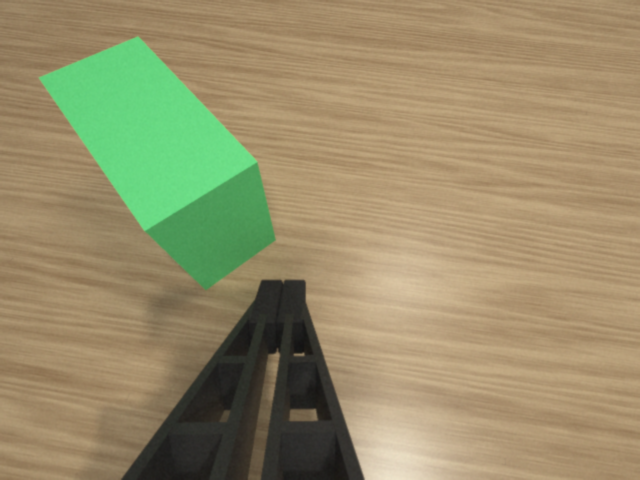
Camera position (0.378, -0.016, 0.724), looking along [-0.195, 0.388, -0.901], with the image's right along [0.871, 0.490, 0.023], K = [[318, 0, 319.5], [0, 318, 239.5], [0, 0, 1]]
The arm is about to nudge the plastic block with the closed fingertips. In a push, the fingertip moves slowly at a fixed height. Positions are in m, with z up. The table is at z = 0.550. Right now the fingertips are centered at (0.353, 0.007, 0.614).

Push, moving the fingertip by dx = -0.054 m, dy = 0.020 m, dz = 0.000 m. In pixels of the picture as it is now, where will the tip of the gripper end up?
(197, 189)

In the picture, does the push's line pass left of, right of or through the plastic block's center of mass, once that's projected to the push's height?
Through it

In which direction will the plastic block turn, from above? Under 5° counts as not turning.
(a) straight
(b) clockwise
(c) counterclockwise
a
